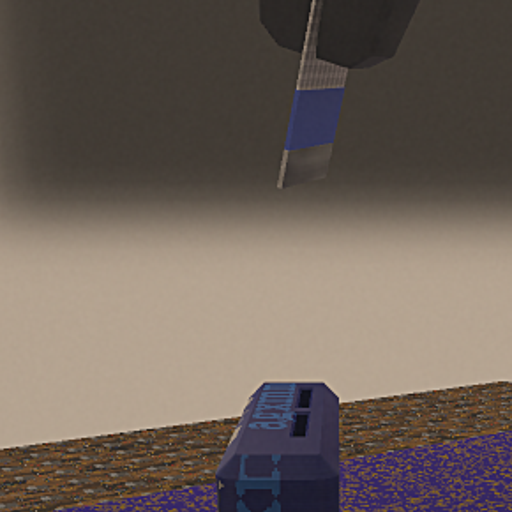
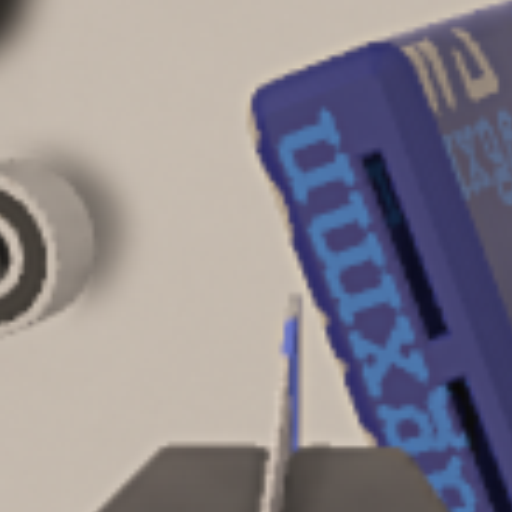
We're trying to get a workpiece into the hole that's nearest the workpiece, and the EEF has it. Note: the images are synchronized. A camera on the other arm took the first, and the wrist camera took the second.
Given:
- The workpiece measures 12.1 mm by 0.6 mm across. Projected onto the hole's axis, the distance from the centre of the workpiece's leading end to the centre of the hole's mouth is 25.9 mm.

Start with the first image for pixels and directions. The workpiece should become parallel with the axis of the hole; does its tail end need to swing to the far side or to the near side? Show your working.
If it were straight, the workpiece would be seen about 91° from end-on
It's seen about 78° from end-on
Its tail end leans 91 - 78 = 13° to the near side, so its tip points to the far side
So: Far side
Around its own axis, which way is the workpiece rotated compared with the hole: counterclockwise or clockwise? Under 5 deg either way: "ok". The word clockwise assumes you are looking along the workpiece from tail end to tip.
Clockwise
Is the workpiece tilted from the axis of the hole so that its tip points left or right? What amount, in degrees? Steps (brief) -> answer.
Tip at (302, 182)
10 mm back along its center line: (321, 88)
If it were straight, that would be at (301, 85)
The difference has a component of 19.5 px right
At about 8.93 px/mm, that's 19.5 / 8.93 = 2.2 mm
Its tail end leans asin(2.2 / 10) = 13° that way, so its tip points left
So: Left, 13 deg
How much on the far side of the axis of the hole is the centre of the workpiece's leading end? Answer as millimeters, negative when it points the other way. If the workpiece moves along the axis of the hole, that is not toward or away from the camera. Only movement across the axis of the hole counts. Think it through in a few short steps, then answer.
The first image: tip at (302, 182), hole at (304, 397)
The second image: tip at (295, 394), hole at (403, 247)
Let g be the gap along the axis, d the offset away from the first image's camera, and s the offset to the right in the first image
s ≈ 0.1 mm
In the first image it looks 24.7 mm out along the axis: 0.98 g + 0.19 d = 24.7
In the second image it looks 4.1 mm across the axis (down is positive): -0.99 d + 0.14 s = 4.1
Solving: g = 26.0 mm, d = -4.1 mm
So: -4.1
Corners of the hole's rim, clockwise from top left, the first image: (301, 388), (311, 388), (308, 407), (297, 407)
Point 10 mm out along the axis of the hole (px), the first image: (303, 318)
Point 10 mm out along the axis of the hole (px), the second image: (355, 275)
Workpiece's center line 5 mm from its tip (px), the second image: (291, 428)
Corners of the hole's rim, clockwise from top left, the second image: (359, 159), (378, 152), (447, 335), (428, 341)
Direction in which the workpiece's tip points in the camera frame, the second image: [0.01, -0.36, 0.93]
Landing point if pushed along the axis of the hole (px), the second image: (428, 304)
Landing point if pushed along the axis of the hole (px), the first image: (305, 403)
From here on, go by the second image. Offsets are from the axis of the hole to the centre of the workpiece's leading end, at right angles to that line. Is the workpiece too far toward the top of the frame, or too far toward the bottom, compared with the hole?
Too far toward the bottom
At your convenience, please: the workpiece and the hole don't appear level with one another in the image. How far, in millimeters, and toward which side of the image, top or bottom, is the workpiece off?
Toward the bottom, 3.7 mm
